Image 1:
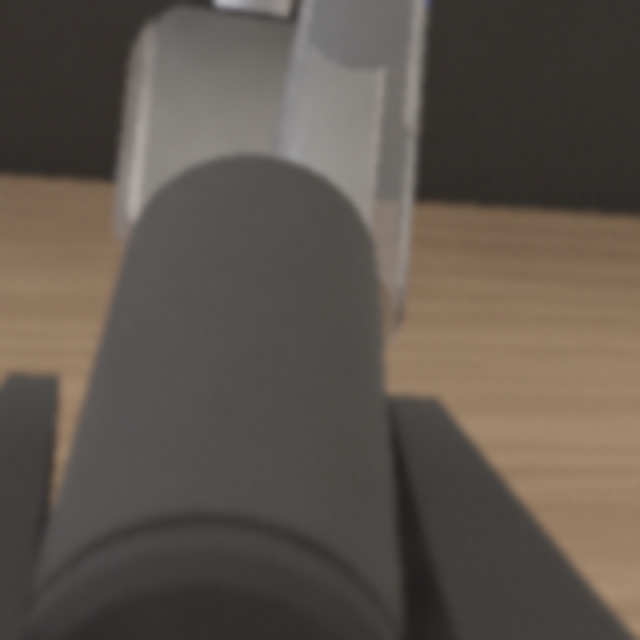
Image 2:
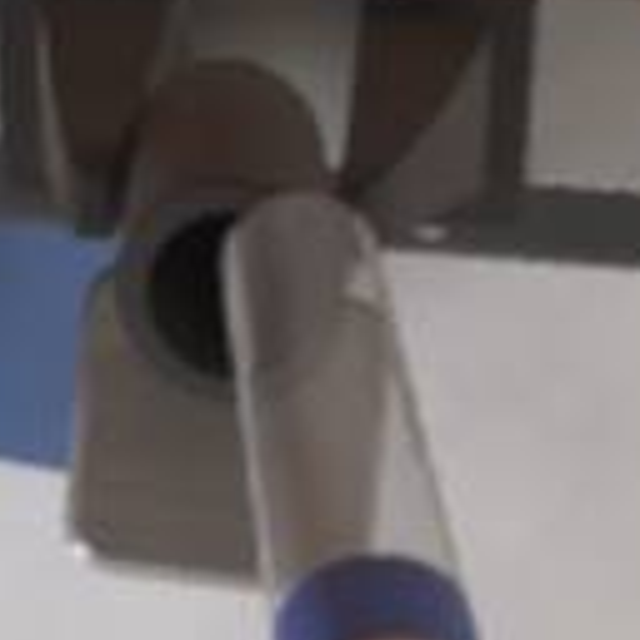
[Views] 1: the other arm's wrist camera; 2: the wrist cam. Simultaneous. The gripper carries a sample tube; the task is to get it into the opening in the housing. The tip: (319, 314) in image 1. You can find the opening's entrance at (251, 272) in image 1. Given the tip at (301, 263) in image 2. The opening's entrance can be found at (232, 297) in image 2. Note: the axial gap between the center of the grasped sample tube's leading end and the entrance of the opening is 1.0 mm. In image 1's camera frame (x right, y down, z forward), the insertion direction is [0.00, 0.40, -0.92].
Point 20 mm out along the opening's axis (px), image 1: (261, 168)
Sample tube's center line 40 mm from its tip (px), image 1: (358, 51)
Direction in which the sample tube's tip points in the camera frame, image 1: [-0.08, 0.55, -0.83]
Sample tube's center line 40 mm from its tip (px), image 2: (360, 564)
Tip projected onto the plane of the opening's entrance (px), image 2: (301, 259)
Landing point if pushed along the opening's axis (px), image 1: (319, 320)

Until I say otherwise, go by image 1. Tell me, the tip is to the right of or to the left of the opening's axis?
Right

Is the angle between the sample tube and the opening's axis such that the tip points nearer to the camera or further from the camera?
Further

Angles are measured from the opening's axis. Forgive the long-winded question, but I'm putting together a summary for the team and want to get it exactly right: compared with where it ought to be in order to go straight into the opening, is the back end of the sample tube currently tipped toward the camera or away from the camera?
Toward

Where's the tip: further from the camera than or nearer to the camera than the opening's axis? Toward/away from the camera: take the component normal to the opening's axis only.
Further

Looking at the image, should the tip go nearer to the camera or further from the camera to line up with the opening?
Nearer

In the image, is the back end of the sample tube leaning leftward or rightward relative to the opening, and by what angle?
Rightward, 4°
